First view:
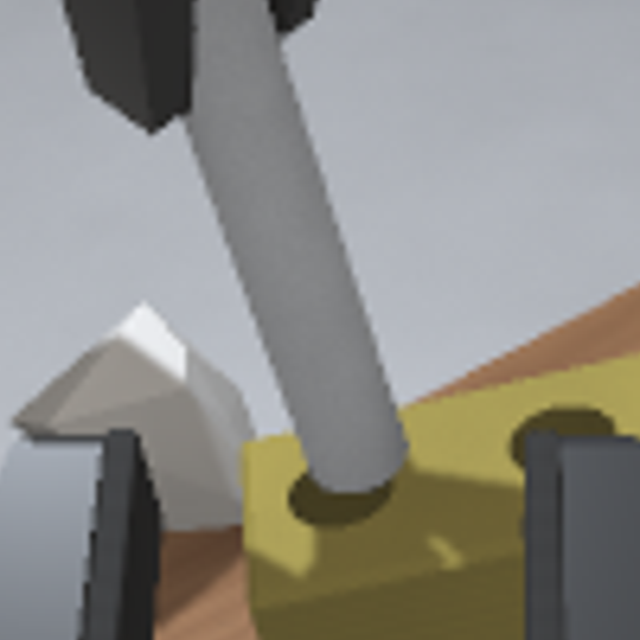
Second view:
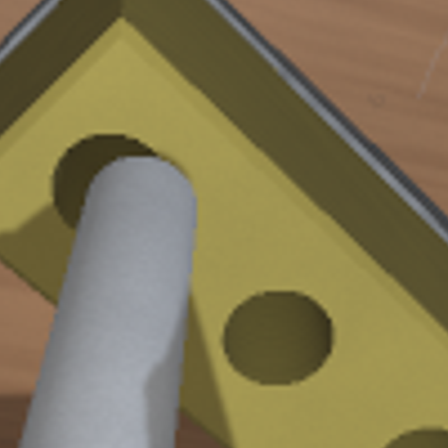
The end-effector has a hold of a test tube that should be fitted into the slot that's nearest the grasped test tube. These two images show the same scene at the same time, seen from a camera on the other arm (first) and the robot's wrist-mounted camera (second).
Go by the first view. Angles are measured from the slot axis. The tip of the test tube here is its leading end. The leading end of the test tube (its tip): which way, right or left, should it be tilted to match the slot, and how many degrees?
Left, 2°
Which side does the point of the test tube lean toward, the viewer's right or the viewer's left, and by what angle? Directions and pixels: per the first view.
The viewer's right, 2°
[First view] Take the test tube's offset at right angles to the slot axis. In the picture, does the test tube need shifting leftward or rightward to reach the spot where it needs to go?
It needs shifting leftward.
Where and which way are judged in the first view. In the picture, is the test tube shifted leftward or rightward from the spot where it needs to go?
It's shifted rightward.
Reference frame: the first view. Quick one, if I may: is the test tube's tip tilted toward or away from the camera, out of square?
Away
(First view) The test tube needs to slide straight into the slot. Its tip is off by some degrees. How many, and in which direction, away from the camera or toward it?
2 degrees, away from the camera.
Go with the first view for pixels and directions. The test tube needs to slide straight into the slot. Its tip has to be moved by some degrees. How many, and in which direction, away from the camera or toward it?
2 degrees, toward the camera.
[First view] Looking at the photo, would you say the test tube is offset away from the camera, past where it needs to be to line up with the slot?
Yes
